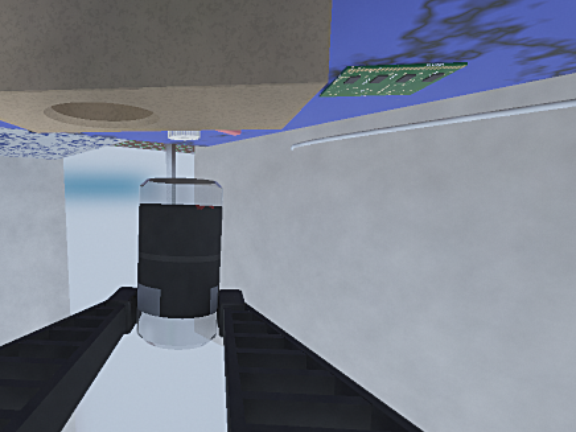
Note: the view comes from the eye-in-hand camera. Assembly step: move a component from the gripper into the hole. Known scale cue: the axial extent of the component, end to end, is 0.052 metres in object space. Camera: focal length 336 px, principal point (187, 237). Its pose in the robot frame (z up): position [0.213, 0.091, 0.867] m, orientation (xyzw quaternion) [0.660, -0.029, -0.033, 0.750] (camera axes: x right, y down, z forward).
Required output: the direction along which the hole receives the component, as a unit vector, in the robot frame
[0.00, 0.00, -1.00]
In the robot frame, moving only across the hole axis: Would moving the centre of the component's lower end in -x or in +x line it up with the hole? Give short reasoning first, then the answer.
Move right ≈ -24.3 mm, along [0.98, -0.21, 0.00]
Move away from the camera ≈ 1.1 mm, along [-0.21, -0.98, 0.00]
x: -24.3 × 0.98 + 1.1 × -0.21 = -24.0 mm
=> -x
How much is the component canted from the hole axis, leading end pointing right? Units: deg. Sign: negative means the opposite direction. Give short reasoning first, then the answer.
Leading end at (181, 181)
50 mm back along its center line: (177, 331)
If it were straight, that would be at (182, 328)
The difference has a component of 5.9 px left
At about 2.92 px/mm, that's 5.9 / 2.92 = 2.0 mm
Its tail end leans asin(2.0 / 50) = 2° that way, so its leading end points right
=> 2
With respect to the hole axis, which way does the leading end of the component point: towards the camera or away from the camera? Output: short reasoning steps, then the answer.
If it were straight, the component would be seen about 88° from end-on
It's seen about 85° from end-on
Its tail end leans 88 - 85 = 3° towards the camera, so its leading end points away from the camera
=> away
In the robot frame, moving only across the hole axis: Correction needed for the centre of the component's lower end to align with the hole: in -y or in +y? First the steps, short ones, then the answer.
Move right ≈ -24.3 mm, along [0.98, -0.21, 0.00]
Move away from the camera ≈ 1.1 mm, along [-0.21, -0.98, 0.00]
y: -24.3 × -0.21 + 1.1 × -0.98 = 4.0 mm
=> +y
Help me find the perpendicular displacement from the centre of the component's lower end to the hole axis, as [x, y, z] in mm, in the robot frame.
[-24.0, 4.1, 0.0]
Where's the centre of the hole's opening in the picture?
(103, 117)
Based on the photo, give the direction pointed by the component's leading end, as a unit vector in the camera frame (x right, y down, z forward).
[0.03, -1.00, -0.08]
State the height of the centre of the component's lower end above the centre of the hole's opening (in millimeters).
19.7
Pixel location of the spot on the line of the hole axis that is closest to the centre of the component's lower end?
(105, 181)
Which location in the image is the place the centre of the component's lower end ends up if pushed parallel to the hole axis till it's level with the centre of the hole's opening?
(181, 118)
